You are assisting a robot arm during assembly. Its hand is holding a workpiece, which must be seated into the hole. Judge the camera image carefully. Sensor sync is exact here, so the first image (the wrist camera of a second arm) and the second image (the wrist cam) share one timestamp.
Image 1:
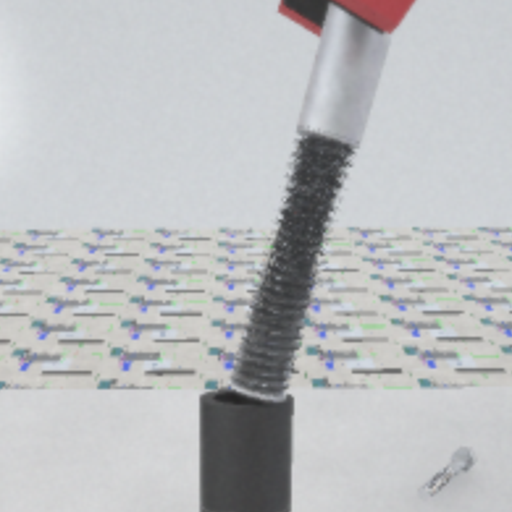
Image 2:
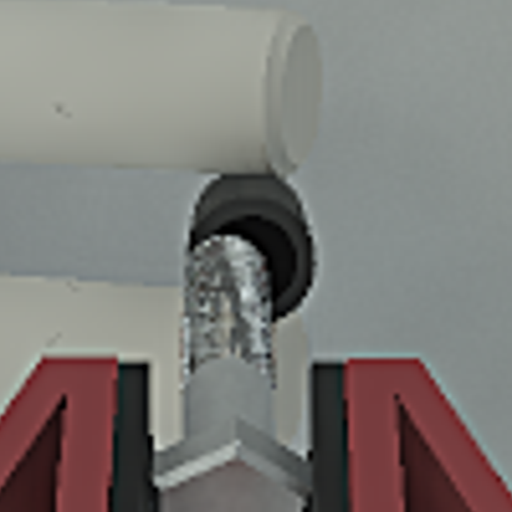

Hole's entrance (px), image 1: (246, 397)
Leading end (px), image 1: (255, 392)
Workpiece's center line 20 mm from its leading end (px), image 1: (317, 175)
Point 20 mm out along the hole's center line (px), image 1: (248, 177)
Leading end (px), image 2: (226, 274)
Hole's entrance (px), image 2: (250, 261)
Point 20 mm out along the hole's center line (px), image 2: (252, 287)
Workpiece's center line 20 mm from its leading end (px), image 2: (227, 380)
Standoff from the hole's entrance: 0.8 mm
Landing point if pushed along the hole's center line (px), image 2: (226, 273)
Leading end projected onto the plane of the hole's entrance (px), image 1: (255, 401)

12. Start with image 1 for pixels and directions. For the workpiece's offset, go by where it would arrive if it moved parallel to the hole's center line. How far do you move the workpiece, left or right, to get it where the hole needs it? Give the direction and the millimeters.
0.9 mm left

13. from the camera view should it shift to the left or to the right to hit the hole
to the left

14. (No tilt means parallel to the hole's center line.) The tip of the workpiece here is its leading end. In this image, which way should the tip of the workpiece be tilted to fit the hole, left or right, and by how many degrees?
Right, 15 degrees

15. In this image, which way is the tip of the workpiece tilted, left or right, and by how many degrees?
Left, 15 degrees

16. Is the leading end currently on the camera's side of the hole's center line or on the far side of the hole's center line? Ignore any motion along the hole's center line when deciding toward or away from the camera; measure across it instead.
Camera's side

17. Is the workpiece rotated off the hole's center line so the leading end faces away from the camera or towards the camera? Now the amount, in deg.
1 degree towards

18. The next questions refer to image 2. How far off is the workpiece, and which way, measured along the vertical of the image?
0.8 mm toward the bottom
